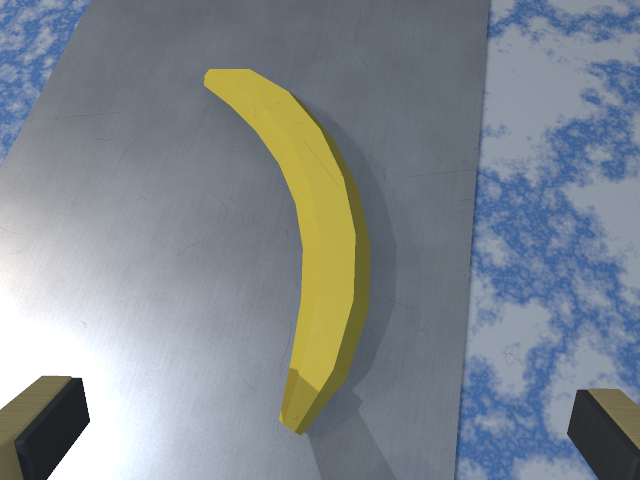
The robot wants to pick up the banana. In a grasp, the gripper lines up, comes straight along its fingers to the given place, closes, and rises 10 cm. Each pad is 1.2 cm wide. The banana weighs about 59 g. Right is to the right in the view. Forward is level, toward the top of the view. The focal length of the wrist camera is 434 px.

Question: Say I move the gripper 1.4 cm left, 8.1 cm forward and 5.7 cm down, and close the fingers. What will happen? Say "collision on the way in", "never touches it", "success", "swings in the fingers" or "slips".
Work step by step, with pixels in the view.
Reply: Open fingertips: [162, 196] and [422, 200]
Their height above the table: 1.0 cm
Way in: clear.
The fingers overlap it by 2.2 cm from their tips.
Width at the pads: 2.7 cm
Once gripped, the pads press on it about 15° from head-on.
Weight: about 59 g
Center of mass: [306, 201]
The pads can hold that.
Answer: success
